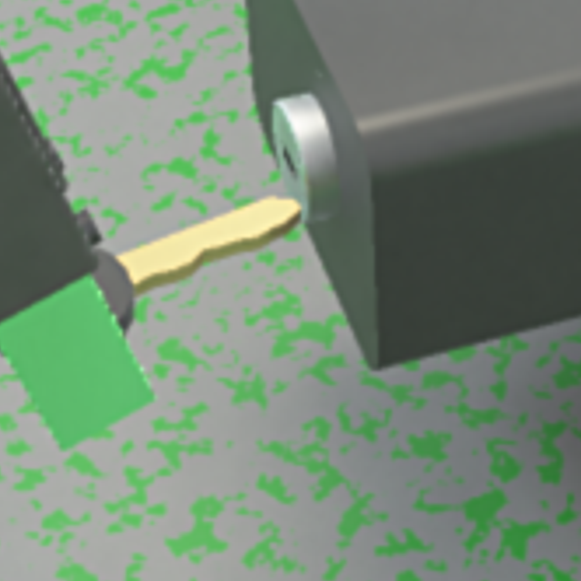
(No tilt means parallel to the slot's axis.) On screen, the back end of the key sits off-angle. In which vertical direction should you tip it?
Up

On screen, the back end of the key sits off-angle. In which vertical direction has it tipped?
Down

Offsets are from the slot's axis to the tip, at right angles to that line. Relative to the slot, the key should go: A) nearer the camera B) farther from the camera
B

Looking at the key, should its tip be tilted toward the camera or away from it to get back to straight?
toward

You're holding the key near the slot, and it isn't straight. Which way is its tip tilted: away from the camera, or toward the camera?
away

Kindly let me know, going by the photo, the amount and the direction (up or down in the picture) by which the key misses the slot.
Down, 7.3 mm

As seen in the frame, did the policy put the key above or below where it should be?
Below

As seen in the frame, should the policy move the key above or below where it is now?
Above
